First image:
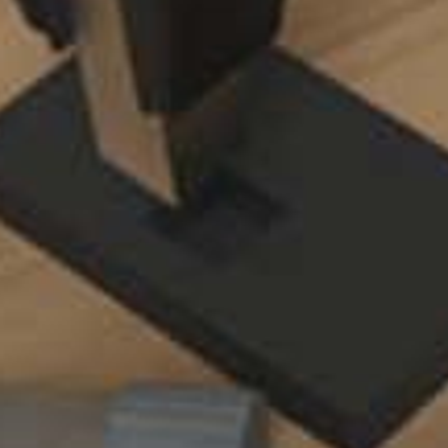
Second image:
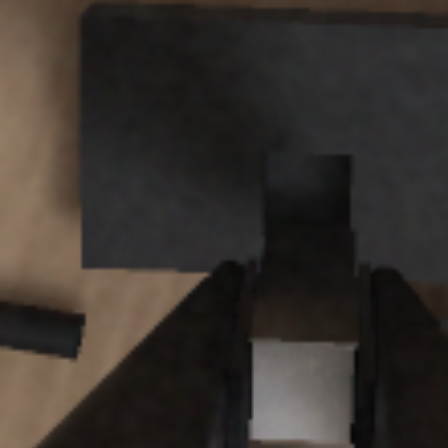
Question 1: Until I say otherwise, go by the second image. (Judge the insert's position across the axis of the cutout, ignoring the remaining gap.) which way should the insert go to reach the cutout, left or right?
left

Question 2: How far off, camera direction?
4 mm too far from the camera.

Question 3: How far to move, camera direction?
4 mm toward the camera.

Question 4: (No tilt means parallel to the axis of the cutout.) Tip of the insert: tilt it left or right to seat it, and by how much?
Right by 2°

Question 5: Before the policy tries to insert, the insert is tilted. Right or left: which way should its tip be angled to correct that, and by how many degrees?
Right, 2 degrees

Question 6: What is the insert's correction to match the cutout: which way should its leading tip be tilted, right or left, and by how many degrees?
Right, 2 degrees
